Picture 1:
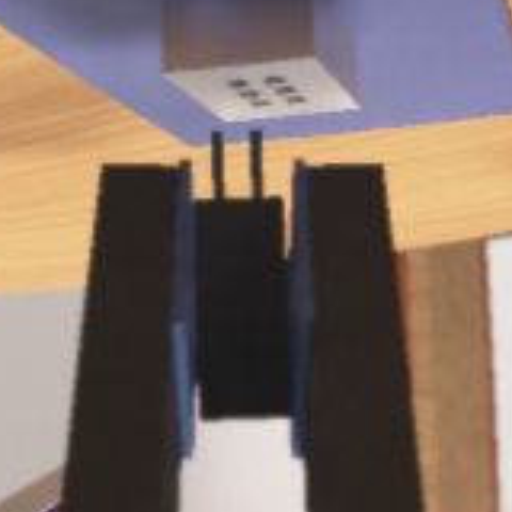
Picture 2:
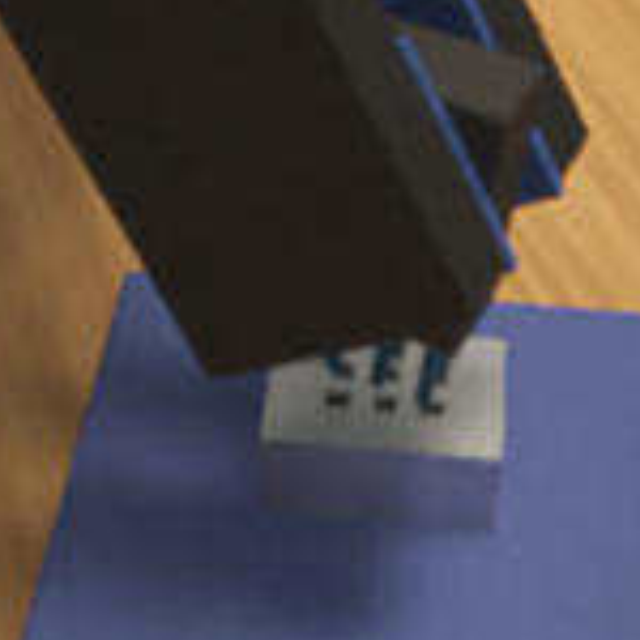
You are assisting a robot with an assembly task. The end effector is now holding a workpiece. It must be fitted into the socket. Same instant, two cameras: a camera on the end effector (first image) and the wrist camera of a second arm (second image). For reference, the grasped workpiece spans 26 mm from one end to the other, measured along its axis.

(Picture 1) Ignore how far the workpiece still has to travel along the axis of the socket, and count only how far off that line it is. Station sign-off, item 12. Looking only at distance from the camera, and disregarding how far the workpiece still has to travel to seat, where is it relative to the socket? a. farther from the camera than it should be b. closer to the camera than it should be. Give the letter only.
a
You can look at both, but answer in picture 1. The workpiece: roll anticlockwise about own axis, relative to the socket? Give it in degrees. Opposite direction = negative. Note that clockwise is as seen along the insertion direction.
-18
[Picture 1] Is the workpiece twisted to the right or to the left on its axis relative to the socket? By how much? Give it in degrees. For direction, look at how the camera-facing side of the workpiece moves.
right, 18°
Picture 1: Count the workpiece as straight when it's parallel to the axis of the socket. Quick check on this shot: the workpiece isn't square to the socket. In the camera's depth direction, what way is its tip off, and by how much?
Toward the camera, 5°
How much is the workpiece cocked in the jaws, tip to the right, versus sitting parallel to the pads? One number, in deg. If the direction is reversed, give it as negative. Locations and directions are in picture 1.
-2
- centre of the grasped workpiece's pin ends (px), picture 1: x=236, y=137
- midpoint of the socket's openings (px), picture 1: x=266, y=92
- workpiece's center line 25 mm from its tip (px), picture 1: x=245, y=407
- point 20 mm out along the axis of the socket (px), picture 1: x=269, y=306
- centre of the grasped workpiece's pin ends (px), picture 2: x=386, y=369
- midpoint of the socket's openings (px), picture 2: x=386, y=388
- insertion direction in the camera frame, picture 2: [-0.05, 0.80, 0.59]
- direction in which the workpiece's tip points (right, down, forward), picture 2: [-0.13, 0.79, 0.60]
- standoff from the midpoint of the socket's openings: 4.1 mm
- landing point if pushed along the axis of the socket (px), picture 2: x=383, y=413
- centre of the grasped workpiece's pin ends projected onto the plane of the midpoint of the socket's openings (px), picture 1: x=235, y=95
